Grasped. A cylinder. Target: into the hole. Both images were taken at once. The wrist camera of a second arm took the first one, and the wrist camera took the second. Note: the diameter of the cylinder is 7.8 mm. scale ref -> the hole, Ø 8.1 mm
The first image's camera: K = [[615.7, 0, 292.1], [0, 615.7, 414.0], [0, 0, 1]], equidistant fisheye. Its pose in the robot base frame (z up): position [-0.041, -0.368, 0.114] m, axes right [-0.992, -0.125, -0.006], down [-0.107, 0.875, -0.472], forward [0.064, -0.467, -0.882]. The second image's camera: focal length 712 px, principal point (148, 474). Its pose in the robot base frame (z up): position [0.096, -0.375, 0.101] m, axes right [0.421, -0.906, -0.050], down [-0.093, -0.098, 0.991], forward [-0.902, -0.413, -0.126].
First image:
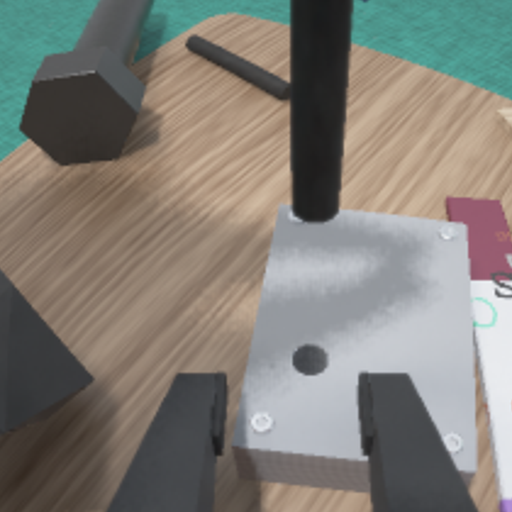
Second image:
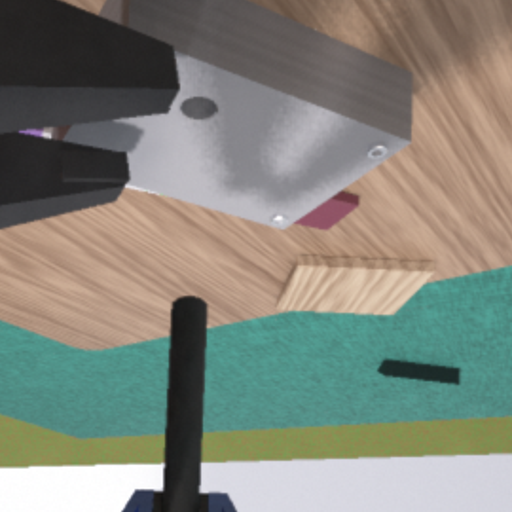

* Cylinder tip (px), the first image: (315, 211)
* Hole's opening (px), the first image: (310, 359)
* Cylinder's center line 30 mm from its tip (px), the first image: (320, 49)
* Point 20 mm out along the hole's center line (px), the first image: (312, 302)
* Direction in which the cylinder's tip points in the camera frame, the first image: [0.00, 0.47, 0.88]
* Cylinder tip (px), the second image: (189, 300)
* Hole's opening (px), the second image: (198, 109)
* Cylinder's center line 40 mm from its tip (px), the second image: (181, 486)
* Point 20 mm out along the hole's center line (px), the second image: (194, 194)
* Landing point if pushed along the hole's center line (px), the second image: (198, 109)
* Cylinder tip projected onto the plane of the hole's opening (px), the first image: (310, 359)
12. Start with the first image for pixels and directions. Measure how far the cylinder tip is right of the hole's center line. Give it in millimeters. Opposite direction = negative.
0
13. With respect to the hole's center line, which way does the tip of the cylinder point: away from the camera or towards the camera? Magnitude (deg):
0 deg
